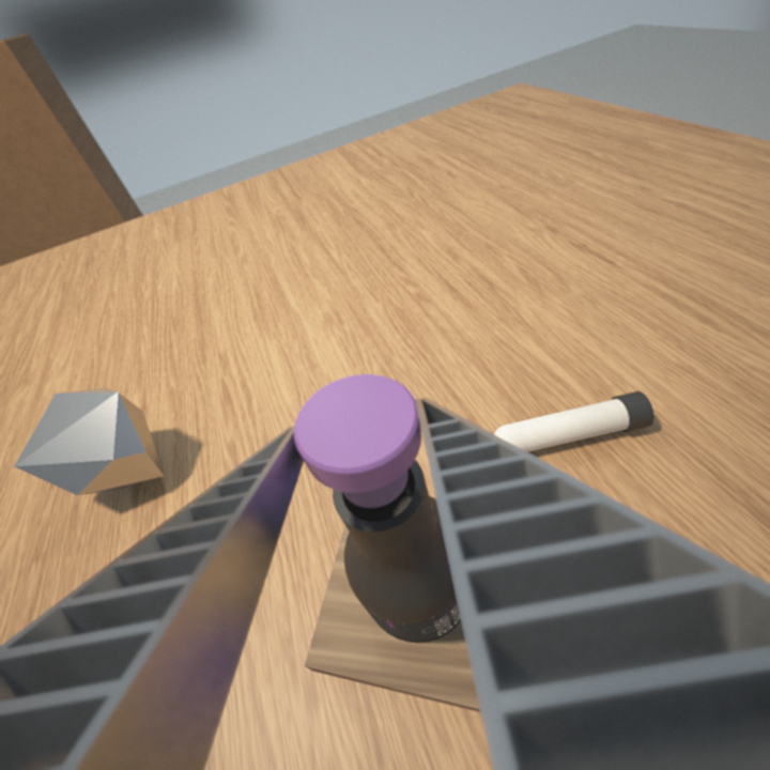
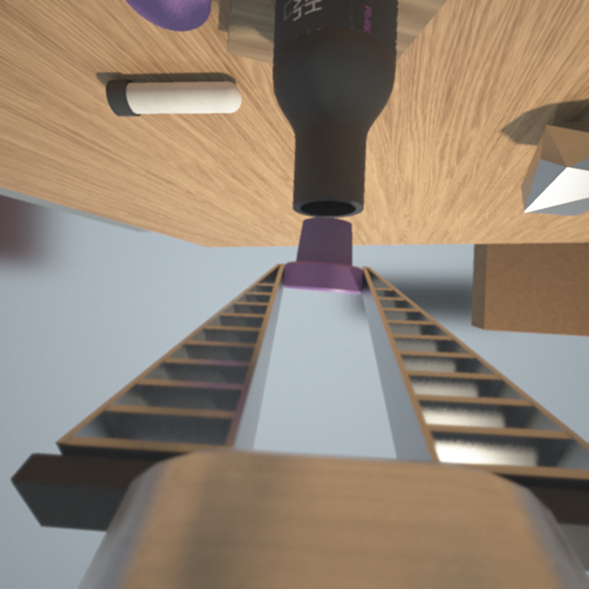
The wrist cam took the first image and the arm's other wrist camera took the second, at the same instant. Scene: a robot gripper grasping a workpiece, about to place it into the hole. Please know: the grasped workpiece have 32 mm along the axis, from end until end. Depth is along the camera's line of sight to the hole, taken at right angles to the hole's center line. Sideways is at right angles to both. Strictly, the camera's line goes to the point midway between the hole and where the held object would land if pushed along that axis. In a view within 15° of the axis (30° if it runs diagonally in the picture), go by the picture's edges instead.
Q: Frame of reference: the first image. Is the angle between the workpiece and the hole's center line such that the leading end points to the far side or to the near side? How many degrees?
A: 0°

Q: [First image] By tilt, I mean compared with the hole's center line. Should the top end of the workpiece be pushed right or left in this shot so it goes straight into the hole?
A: Left.

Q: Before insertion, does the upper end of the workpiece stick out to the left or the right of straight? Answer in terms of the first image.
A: right
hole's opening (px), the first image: [378, 486]
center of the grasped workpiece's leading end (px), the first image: [373, 476]
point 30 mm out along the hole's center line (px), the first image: [357, 436]
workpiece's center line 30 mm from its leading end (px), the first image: [356, 420]
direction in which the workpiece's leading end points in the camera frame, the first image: [0.15, 0.69, 0.70]
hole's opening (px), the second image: [327, 209]
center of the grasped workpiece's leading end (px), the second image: [327, 223]
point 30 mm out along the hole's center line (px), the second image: [325, 273]
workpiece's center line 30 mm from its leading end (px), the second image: [321, 287]
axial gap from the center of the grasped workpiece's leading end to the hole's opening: 0.66 cm
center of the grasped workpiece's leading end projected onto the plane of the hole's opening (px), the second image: [327, 209]
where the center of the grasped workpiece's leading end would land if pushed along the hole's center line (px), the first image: [378, 486]
